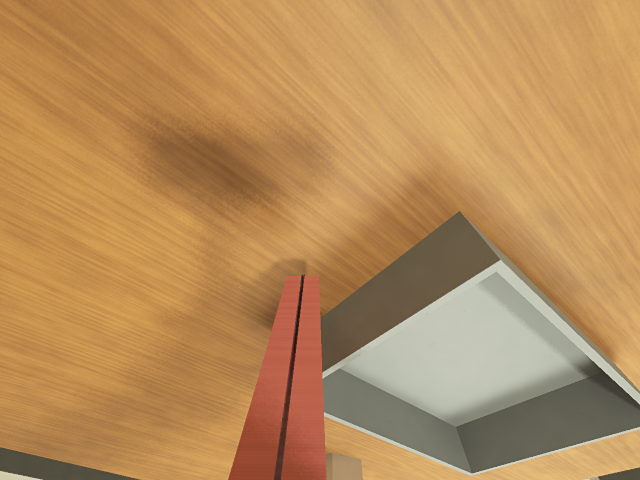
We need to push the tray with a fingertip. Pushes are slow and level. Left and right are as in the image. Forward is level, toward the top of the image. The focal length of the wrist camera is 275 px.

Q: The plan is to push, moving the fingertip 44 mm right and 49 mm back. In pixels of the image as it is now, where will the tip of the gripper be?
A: (384, 348)

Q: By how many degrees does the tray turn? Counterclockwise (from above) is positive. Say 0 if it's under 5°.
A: 0

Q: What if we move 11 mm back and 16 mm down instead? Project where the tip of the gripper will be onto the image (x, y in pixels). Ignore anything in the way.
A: (306, 278)

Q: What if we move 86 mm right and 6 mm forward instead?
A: (493, 276)

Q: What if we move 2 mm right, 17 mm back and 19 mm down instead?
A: (311, 282)

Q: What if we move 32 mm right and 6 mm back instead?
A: (370, 294)

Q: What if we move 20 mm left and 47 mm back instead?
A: (271, 345)
